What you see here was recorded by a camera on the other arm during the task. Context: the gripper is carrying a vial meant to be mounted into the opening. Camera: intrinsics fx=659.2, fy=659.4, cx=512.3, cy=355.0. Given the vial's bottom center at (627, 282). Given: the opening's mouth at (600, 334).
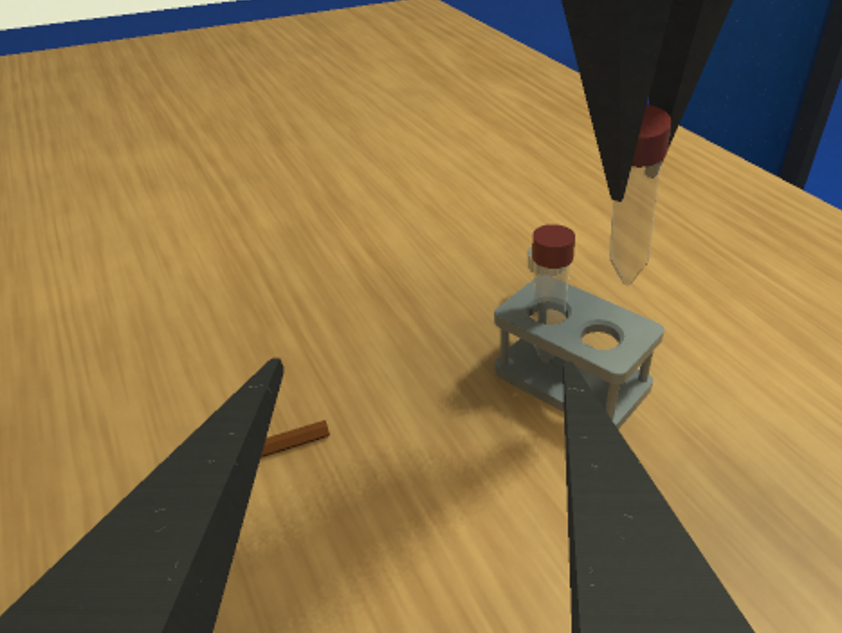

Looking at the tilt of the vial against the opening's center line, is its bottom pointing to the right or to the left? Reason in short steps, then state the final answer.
Bottom at (627, 282)
50 mm back along its center line: (635, 190)
If it were straight, that would be at (643, 178)
The difference has a component of 6.7 px to the left
At about 2.61 px/mm, that's 6.7 / 2.61 = 2.6 mm
Its tail end leans asin(2.6 / 50) = 3° that way, so its bottom points to the right
Final answer: Right

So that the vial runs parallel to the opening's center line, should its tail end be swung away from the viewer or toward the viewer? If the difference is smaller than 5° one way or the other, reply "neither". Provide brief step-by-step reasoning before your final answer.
If it were straight, the vial would be seen about 55° from end-on
It's seen about 44° from end-on
Its tail end leans 55 - 44 = 11° toward the viewer, so its bottom points away from the viewer
Final answer: Away

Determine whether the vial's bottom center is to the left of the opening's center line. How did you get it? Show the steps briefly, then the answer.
Bottom at (627, 282), opening at (600, 334)
Gap along the axis ≈ 38.8 mm
Pushed straight in, it lands at (616, 347)
Its miss has a component of 17.8 px to the right
Scale that way ≈ 2.07 px/mm
Offset = 17.8 / 2.07 = 8.6 mm
Final answer: No

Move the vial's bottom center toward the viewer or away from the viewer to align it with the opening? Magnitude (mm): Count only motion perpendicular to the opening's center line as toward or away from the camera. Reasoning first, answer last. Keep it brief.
Bottom at (627, 282), opening at (600, 334)
Gap along the axis ≈ 38.8 mm
Pushed straight in, it lands at (616, 347)
Its miss has a component of 11.2 px toward the viewer
Scale that way ≈ 1.32 px/mm
Offset = 11.2 / 1.32 = 8.5 mm
Final answer: Away, 8.5 mm
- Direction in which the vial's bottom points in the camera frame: [0.07, 0.61, 0.79]
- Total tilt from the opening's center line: 11°
